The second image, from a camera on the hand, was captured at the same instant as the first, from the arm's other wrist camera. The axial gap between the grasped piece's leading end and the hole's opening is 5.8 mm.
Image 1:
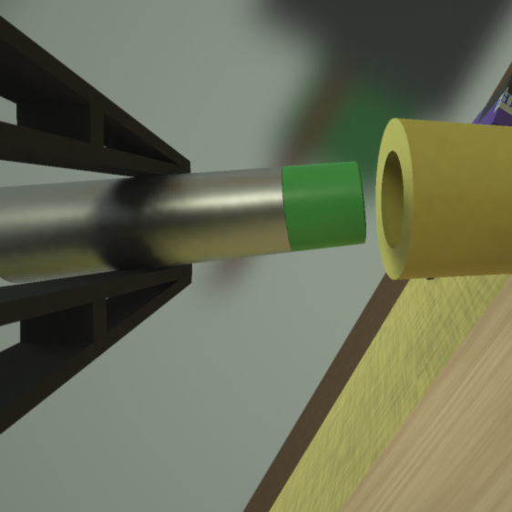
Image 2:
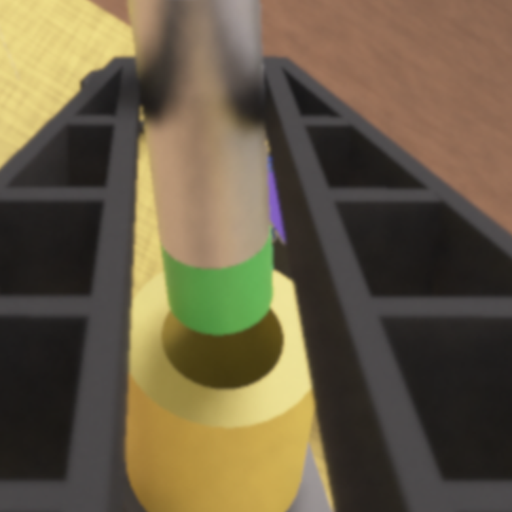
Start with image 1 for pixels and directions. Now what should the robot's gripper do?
Tilt the grasped piece's tail end 6° toward the top of the picture and 5° nearer to the camera, pivoting on its tip. Shift the grasped piece 4 mm nearer to the camera. Then guide it straight in.
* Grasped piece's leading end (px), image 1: (361, 202)
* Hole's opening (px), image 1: (391, 199)
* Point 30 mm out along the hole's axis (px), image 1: (240, 198)
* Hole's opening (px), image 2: (222, 335)
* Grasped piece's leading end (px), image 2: (220, 294)
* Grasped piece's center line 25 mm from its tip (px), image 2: (210, 183)
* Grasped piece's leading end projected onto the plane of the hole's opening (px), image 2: (218, 314)
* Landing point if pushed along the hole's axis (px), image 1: (386, 202)
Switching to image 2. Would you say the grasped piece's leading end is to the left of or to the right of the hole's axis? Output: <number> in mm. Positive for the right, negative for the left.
-1
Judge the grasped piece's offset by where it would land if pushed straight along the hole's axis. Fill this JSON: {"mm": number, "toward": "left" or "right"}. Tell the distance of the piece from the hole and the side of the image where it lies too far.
{"mm": 1, "toward": "left"}
